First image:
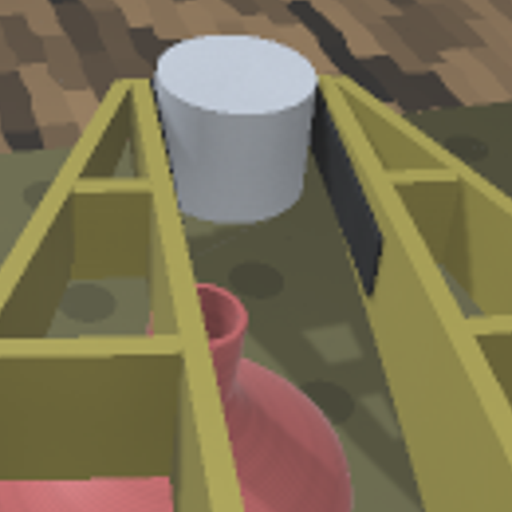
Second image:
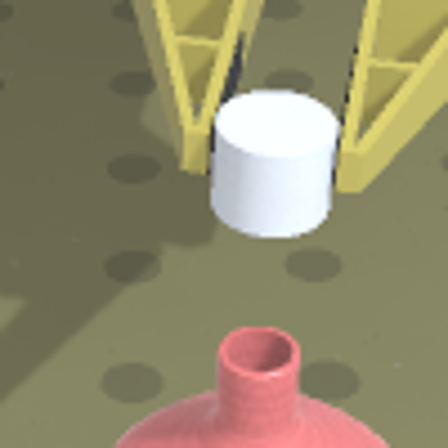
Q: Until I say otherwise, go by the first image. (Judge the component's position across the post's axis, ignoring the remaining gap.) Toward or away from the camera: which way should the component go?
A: Away from the camera
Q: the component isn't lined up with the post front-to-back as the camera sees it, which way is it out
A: forward, toward the camera
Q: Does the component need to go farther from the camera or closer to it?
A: Farther from the camera, by 4 mm.
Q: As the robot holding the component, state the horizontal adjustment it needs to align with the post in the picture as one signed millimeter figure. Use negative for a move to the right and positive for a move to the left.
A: +1 mm
